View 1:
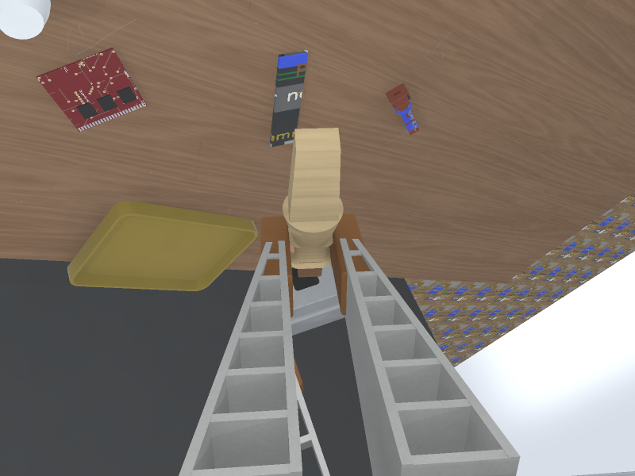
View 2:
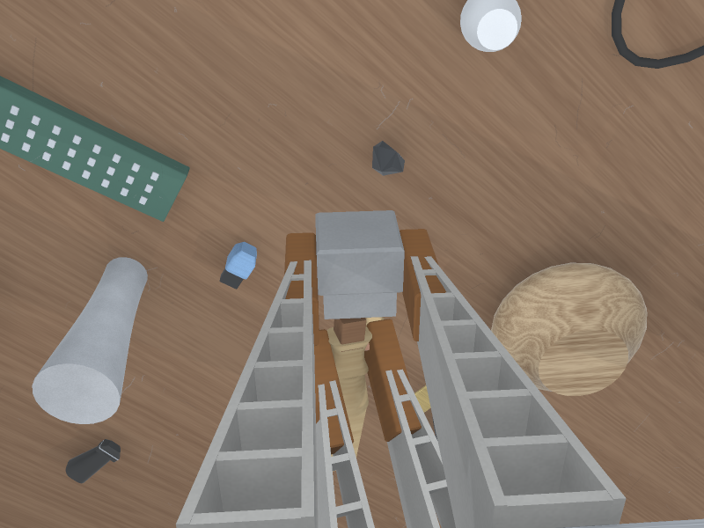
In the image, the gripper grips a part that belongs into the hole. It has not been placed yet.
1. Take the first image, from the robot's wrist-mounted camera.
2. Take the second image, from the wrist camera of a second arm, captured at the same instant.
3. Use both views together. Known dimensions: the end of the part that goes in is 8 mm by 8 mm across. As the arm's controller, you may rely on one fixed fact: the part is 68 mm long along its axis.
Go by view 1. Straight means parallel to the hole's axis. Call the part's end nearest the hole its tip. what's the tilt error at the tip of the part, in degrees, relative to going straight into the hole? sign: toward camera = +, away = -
+3.9°
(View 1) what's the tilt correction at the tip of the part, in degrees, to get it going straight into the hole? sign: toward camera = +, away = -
-3.9°
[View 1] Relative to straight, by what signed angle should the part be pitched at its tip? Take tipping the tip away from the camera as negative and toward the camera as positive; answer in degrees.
-3.9°
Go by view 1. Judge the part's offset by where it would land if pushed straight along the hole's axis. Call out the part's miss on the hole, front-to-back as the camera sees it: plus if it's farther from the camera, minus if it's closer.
+0.8 mm
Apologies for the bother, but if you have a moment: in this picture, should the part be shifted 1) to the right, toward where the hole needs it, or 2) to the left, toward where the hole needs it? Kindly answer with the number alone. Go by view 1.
2
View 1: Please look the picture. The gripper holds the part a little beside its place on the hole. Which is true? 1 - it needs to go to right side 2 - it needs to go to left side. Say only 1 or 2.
2
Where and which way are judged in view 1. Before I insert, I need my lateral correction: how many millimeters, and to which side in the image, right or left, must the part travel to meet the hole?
2.1 mm, left
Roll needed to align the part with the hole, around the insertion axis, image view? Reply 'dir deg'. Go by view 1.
ccw 15.6
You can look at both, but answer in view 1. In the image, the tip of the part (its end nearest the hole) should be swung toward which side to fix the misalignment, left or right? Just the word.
right
